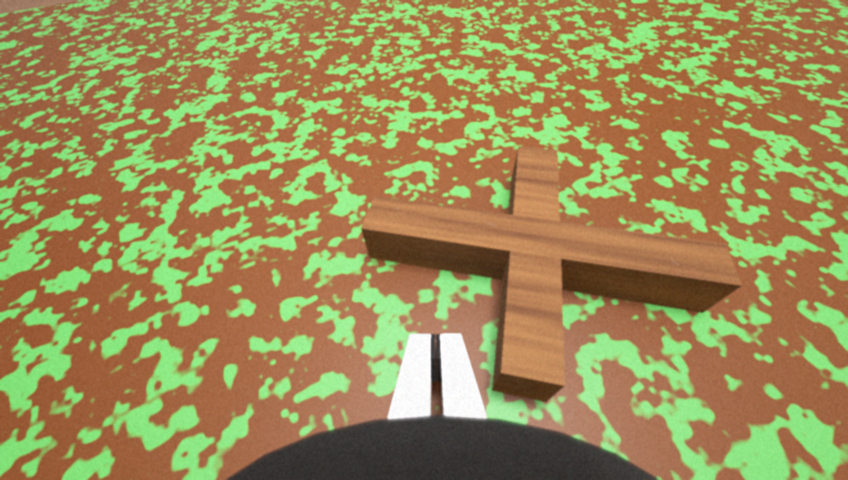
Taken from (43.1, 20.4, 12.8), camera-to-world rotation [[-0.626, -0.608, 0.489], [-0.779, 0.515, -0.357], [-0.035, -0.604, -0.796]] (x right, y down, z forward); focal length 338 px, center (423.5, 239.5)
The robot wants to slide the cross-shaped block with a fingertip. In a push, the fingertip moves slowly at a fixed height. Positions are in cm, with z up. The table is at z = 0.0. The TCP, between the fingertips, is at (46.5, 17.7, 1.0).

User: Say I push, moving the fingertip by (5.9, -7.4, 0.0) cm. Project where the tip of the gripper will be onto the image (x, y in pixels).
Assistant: (471, 169)

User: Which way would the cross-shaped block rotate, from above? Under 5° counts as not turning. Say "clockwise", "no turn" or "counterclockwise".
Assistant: clockwise
